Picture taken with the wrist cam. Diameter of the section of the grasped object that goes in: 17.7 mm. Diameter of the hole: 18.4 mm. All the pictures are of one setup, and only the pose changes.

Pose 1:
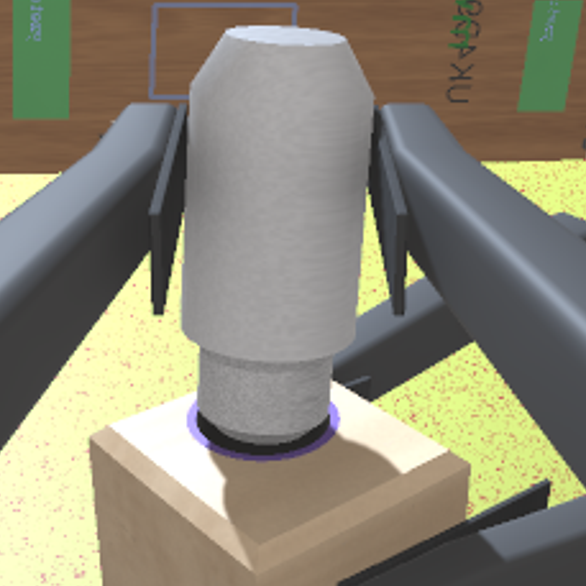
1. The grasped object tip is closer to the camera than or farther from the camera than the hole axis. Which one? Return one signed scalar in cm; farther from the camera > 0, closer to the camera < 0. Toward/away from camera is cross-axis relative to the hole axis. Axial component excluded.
-0.28
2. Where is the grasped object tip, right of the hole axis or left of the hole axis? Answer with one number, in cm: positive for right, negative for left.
-0.01
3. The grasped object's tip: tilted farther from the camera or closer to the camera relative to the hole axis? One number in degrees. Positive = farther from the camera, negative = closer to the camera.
-7
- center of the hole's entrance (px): (263, 418)
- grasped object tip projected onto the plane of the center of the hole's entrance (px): (262, 429)
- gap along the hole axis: 0.10 cm

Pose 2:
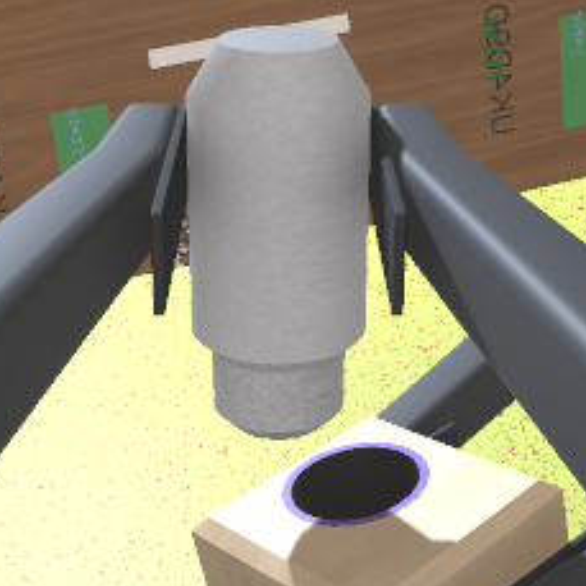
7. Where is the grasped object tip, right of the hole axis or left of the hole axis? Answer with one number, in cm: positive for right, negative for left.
-0.84
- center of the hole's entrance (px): (355, 482)
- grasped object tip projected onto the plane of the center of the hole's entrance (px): (296, 492)
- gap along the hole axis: 1.25 cm

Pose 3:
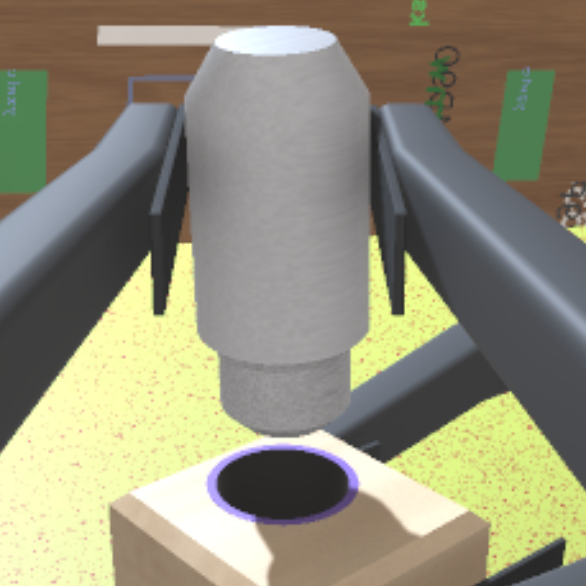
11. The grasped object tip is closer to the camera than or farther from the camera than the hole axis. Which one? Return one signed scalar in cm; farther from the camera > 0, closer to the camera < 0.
0.33
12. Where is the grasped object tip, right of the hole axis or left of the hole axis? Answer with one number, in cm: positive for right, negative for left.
0.05
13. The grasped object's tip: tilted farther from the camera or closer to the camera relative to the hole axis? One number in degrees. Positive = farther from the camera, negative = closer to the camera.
1
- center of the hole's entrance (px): (282, 482)
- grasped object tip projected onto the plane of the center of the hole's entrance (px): (286, 470)
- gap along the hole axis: 0.90 cm

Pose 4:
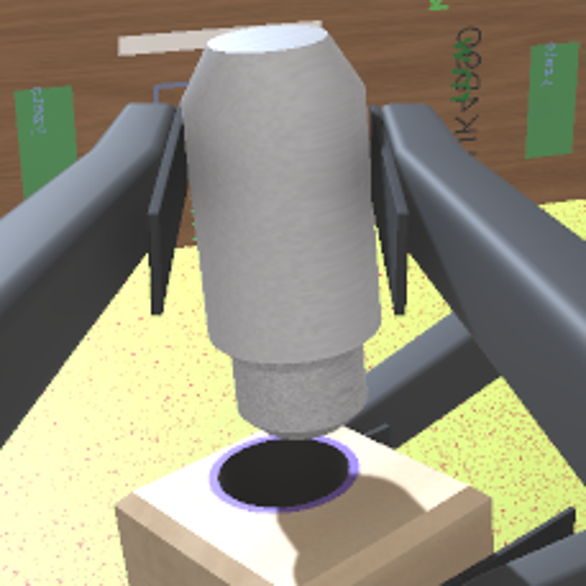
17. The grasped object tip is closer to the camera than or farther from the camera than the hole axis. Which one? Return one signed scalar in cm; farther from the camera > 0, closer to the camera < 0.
0.05
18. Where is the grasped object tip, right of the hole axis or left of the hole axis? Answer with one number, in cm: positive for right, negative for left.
0.35
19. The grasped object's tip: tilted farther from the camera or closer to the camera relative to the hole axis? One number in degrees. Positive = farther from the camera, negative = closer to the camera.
-1
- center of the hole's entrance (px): (283, 471)
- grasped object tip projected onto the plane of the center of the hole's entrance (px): (308, 467)
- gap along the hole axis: 0.81 cm
